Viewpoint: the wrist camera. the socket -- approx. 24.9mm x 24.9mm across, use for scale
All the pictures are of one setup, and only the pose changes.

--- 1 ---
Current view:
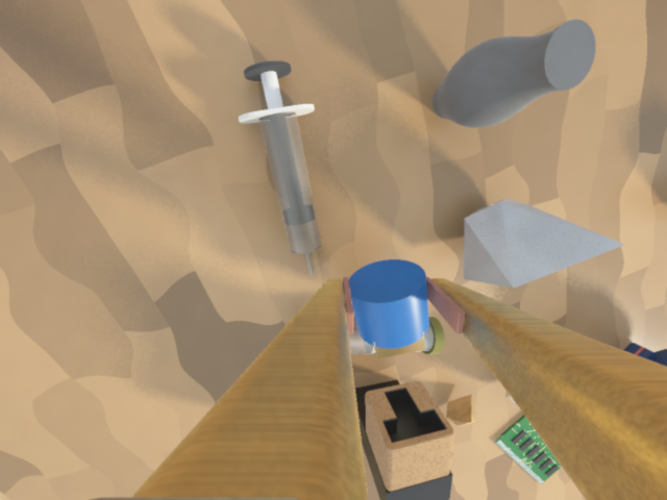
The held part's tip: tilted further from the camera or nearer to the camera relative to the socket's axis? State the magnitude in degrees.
14.7° further
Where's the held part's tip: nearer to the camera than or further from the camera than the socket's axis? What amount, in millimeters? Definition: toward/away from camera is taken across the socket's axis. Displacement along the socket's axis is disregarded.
13.1 mm further
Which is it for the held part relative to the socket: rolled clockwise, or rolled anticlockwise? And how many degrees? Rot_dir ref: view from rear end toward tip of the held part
9.0° clockwise

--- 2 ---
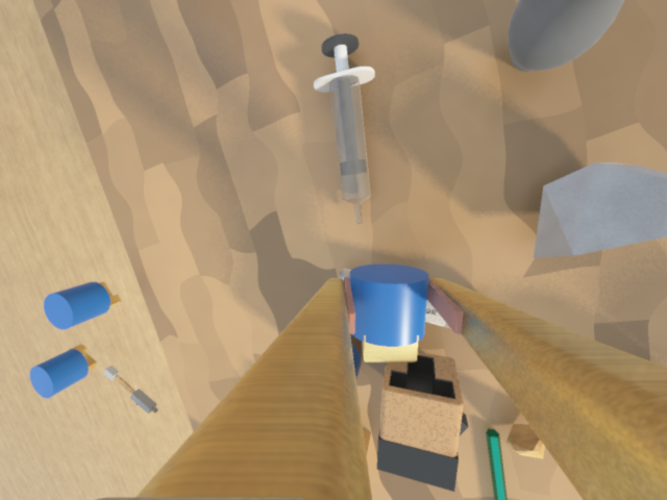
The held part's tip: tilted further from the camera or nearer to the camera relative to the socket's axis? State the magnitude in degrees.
0.7° nearer
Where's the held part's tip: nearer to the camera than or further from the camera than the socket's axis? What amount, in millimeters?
0.3 mm further
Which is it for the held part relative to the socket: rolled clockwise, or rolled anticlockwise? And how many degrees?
16.3° anticlockwise

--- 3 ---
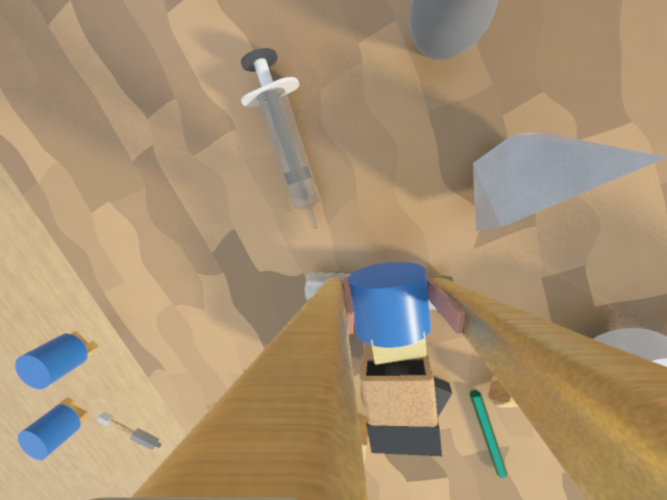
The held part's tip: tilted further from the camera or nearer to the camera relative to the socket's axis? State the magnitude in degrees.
0.0°
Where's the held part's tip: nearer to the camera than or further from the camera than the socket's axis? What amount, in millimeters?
2.7 mm nearer
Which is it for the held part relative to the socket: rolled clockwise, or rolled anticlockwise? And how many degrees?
10.7° anticlockwise

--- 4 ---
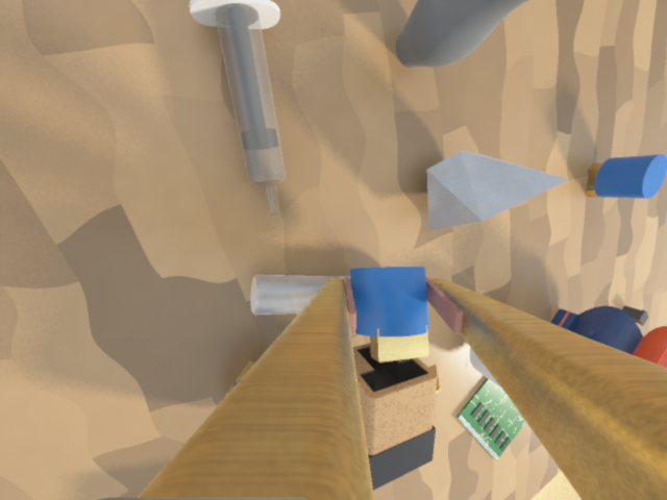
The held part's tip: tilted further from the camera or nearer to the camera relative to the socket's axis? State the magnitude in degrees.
18.4° nearer
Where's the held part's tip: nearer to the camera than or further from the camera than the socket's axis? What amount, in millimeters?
2.1 mm further
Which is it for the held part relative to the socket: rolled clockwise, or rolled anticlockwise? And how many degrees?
6.1° clockwise

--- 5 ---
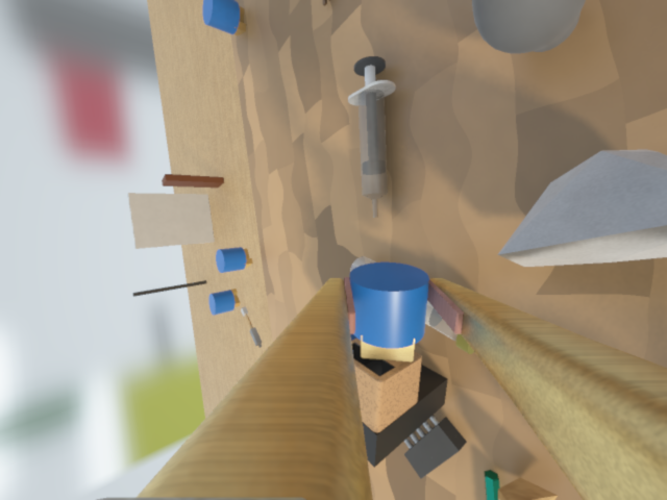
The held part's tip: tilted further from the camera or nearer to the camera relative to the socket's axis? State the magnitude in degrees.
8.9° further
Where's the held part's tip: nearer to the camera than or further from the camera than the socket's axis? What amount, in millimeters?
2.0 mm nearer
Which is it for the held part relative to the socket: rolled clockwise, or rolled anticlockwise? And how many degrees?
41.3° anticlockwise

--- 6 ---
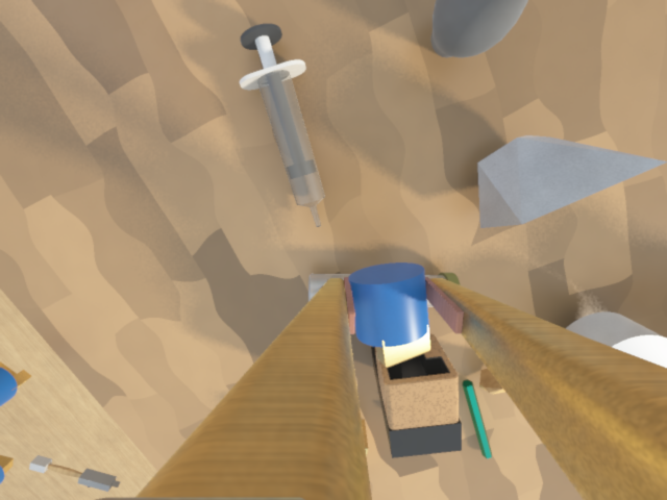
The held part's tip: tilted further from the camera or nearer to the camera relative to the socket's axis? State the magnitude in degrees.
6.5° nearer
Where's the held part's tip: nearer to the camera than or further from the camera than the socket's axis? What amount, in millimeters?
4.4 mm nearer
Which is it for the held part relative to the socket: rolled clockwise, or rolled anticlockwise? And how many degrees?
21.1° anticlockwise

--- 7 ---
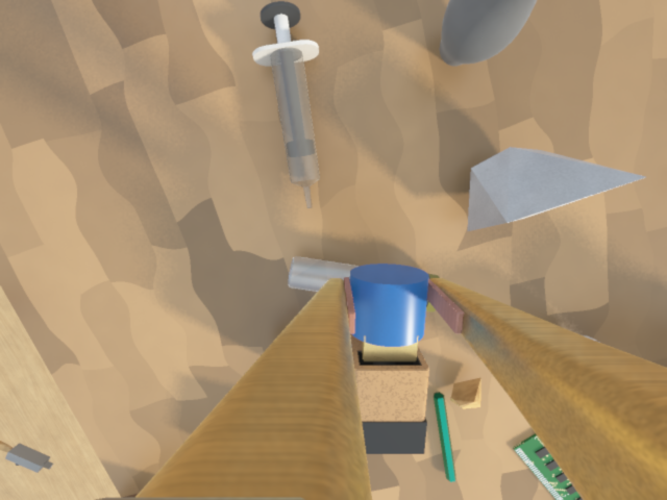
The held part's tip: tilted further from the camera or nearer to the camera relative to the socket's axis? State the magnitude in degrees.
0.0°
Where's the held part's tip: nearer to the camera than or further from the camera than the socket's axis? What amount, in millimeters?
0.0 mm
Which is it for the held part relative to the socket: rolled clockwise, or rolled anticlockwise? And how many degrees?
0.0°

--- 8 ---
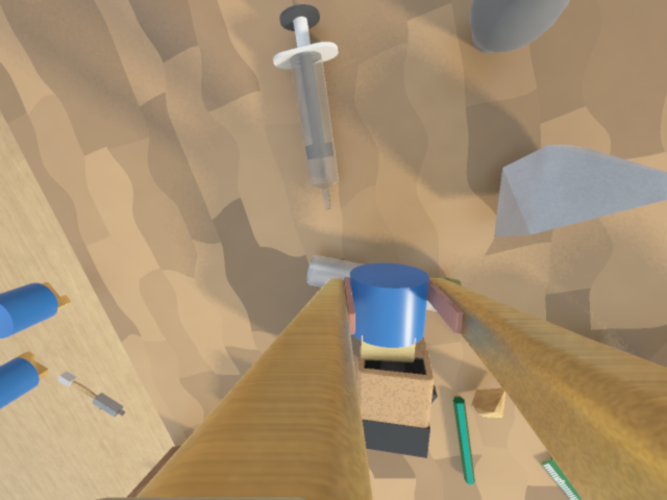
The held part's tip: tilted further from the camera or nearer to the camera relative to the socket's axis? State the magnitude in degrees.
0.0°
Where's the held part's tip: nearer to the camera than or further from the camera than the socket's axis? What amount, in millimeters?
0.1 mm further
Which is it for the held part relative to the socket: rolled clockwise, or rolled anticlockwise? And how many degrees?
4.1° anticlockwise
